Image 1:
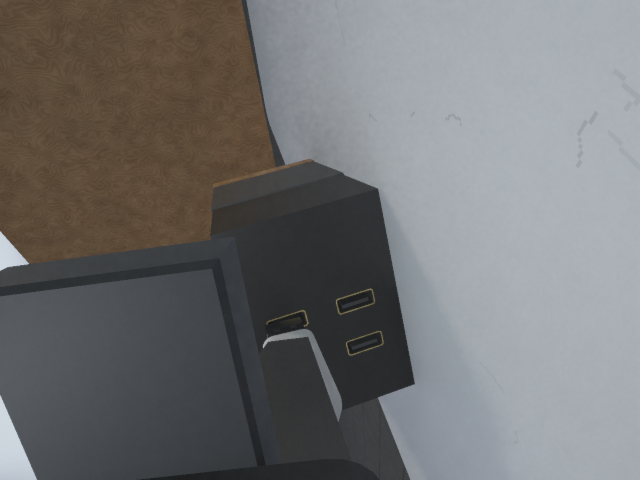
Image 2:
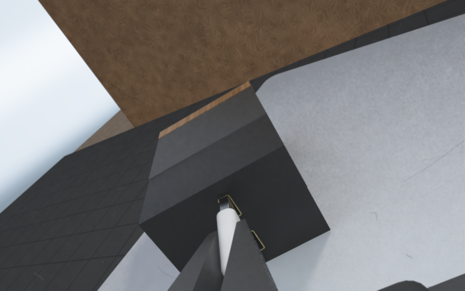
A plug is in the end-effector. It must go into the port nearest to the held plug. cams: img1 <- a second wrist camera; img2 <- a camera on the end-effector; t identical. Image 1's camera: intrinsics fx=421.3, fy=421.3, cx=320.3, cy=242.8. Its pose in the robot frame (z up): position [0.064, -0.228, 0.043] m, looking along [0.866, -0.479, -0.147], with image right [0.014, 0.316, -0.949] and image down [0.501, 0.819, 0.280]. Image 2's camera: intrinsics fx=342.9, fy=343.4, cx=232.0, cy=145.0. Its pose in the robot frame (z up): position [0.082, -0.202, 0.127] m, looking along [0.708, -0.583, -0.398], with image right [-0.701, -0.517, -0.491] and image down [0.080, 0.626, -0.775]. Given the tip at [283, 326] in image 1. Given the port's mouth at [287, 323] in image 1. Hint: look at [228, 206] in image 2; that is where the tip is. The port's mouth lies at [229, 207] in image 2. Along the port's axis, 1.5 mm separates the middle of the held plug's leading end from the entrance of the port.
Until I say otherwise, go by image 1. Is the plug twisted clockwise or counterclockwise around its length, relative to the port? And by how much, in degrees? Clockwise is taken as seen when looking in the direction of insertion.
5° clockwise
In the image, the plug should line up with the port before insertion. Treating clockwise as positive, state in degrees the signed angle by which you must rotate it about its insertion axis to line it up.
-5°
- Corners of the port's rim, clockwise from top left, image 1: [267, 322], [303, 310], [307, 324], [271, 335]
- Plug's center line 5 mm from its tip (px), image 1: [285, 333]
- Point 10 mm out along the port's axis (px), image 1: [292, 337]
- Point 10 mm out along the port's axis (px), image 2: [231, 220]
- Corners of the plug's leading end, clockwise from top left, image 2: [218, 198], [227, 195], [237, 214], [229, 218]
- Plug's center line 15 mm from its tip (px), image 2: [231, 226]
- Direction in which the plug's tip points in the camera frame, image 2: [-0.09, -0.41, 0.91]
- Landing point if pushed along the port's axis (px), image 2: [228, 204]
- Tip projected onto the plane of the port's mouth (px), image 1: [282, 324]
